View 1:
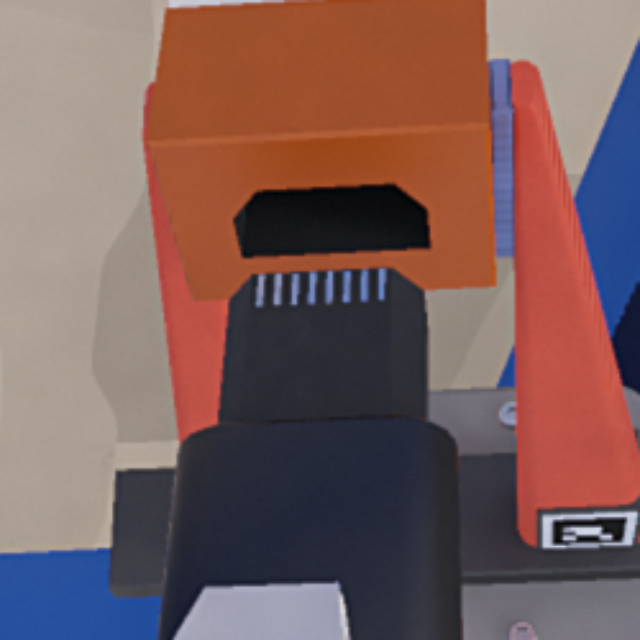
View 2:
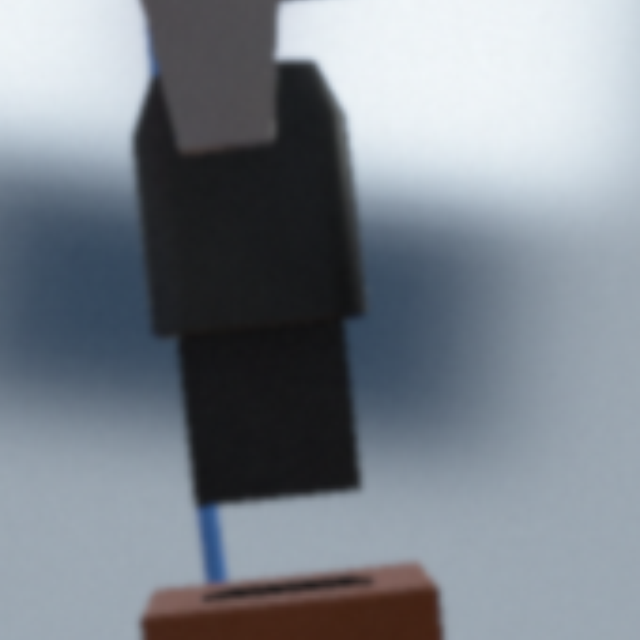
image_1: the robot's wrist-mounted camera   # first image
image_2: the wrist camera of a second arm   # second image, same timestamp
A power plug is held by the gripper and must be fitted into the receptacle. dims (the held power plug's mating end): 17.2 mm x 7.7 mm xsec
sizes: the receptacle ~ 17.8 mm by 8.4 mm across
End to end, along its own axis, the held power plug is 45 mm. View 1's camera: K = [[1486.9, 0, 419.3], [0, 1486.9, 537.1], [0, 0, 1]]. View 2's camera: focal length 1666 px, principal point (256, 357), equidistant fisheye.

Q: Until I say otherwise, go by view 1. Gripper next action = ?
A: It's lined up and straight, so guide it straight in.
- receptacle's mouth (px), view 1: (330, 221)
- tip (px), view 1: (327, 299)
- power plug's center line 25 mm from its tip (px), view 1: (316, 537)
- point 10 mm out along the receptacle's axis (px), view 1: (327, 303)
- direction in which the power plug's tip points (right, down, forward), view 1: [0.00, -0.83, 0.55]
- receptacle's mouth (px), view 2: (287, 587)
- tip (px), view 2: (278, 496)
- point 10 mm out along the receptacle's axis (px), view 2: (277, 492)
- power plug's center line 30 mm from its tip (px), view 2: (247, 209)
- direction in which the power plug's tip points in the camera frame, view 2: [0.11, 0.99, 0.00]
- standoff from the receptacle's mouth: 0.96 cm
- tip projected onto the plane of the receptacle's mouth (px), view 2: (287, 587)
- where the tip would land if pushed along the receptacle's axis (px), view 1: (330, 221)
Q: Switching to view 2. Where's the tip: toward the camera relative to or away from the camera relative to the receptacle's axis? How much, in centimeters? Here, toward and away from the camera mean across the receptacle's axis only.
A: 0.00 cm
